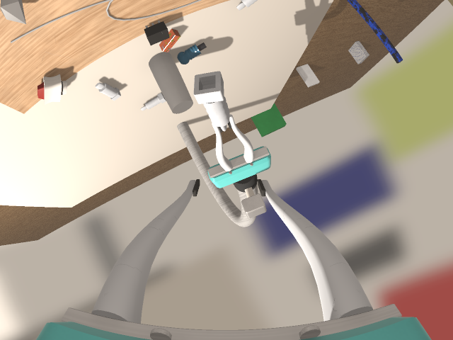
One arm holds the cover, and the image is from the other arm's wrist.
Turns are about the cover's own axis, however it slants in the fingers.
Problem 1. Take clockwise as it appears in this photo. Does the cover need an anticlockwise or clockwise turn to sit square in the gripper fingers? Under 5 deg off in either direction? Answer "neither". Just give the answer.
anticlockwise
